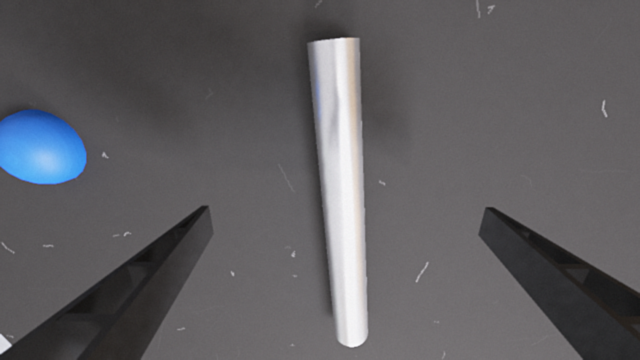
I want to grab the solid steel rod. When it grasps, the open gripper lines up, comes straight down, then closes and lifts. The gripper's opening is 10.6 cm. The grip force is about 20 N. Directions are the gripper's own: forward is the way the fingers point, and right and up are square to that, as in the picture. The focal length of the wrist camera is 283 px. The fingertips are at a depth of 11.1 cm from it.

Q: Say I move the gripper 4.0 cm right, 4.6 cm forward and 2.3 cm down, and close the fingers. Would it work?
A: Yes.
